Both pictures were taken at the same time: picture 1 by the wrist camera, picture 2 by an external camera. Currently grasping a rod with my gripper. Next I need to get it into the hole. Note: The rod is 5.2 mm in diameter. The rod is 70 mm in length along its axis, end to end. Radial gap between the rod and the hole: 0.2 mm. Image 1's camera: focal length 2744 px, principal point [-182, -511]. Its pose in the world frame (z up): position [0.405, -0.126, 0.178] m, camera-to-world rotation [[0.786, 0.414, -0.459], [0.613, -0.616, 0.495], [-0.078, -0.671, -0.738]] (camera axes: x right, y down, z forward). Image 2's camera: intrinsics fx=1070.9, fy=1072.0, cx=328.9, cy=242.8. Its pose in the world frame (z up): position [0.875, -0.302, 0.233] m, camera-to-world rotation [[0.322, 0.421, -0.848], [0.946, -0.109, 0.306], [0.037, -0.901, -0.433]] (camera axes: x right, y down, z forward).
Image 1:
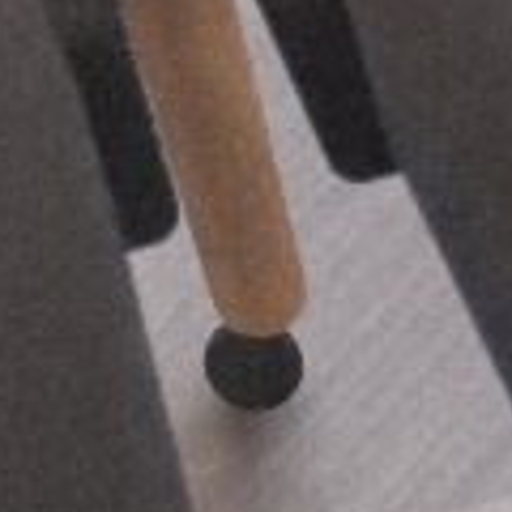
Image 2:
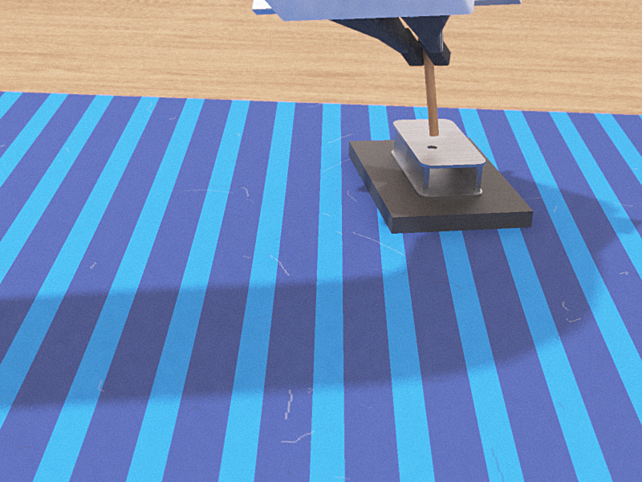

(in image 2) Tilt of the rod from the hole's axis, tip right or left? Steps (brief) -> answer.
Tip at [434, 135]
30 mm back along its center line: [430, 81]
If it were straight, that would be at [438, 81]
The difference has a component of 8.6 px left
At about 1.88 px/mm, that's 8.6 / 1.88 = 4.6 mm
Its top leans asin(4.6 / 30) = 9° that way, so its tip points right
Answer: Right

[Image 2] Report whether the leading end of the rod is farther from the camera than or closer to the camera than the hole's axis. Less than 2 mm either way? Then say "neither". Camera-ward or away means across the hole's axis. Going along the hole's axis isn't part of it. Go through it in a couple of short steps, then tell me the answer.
Image 2: tip at [434, 135], hole at [432, 147]
Image 1: tip at [258, 290], hole at [253, 362]
Let g be the gap along the axis, d the offset away from image 2's camera, and s the offset to the right in image 2
s ≈ 0.6 mm
In image 2 it looks 6.7 mm out along the axis: 0.94 g + 0.35 d = 6.7
In image 1 it looks 0.0 mm across the axis (right is positive): -0.61 d + 0.79 s = 0.0
Solving: g = 6.8 mm, d = 0.8 mm
Answer: neither

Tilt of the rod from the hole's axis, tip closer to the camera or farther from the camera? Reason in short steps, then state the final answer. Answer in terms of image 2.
Tip at [434, 135]
30 mm back along its center line: [430, 81]
If it were straight, that would be at [438, 81]
The difference has a component of 0.9 px farther from the camera
At about 0.55 px/mm, that's 0.9 / 0.55 = 1.6 mm
Its top leans asin(1.6 / 30) = 3° that way, so its tip points closer to the camera
Answer: Closer

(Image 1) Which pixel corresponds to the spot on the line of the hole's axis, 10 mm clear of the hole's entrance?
[260, 281]

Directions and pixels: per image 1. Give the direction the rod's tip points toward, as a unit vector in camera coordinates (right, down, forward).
[0.24, 0.64, 0.73]

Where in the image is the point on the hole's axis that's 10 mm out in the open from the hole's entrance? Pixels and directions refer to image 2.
[433, 130]

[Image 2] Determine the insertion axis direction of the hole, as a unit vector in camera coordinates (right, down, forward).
[-0.04, 0.90, 0.43]

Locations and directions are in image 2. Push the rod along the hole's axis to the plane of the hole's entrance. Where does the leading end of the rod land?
[433, 146]

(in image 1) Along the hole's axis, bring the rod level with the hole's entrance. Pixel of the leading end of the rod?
[254, 345]

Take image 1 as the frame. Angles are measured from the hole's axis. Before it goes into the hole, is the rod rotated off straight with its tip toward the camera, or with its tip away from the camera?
It's rotated with its tip away from the camera.

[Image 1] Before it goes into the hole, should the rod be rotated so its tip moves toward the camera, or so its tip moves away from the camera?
It should be rotated so its tip moves toward the camera.
